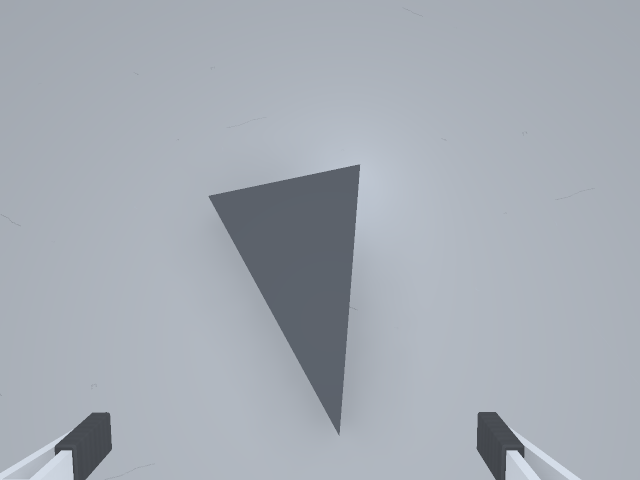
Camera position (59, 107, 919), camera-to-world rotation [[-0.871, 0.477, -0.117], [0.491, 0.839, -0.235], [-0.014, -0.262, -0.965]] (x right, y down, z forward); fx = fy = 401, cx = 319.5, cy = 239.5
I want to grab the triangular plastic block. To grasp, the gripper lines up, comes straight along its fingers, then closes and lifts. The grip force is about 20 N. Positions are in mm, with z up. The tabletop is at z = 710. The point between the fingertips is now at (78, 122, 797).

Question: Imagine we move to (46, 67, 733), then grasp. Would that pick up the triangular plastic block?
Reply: No.

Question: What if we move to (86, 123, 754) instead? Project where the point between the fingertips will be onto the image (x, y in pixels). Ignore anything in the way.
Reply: (284, 422)

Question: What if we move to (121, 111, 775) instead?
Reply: (166, 456)

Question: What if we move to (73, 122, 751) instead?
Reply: (314, 400)
